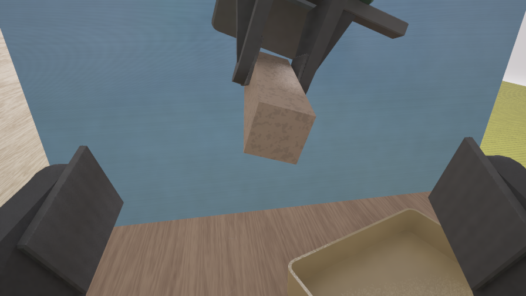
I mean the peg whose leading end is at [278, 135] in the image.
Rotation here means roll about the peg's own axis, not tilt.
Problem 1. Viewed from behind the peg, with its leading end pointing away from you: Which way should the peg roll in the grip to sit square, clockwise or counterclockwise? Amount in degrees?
counterclockwise, 5°

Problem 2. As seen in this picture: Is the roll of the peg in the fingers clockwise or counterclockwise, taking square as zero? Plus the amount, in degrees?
counterclockwise, 5°

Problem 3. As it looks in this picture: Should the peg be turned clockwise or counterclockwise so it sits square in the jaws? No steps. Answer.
clockwise

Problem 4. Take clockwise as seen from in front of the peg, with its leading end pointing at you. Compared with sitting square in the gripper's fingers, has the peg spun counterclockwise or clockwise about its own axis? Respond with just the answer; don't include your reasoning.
counterclockwise
